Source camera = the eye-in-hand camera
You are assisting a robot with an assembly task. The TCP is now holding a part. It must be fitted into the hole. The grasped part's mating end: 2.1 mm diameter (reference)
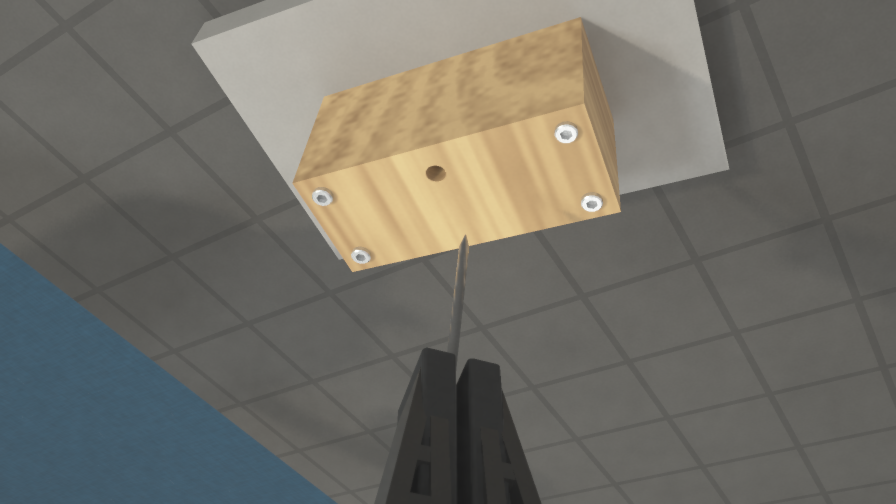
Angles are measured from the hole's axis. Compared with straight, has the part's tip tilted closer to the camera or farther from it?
Closer to the camera.
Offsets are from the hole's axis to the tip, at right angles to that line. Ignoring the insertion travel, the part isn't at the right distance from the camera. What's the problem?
It's too close to the camera.
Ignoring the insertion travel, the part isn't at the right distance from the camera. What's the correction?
Move it farther from the camera.
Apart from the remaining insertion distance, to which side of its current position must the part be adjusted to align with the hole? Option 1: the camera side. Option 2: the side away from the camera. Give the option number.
2
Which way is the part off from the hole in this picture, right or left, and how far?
Right, 8 mm
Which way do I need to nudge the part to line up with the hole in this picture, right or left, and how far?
Left, 8 mm
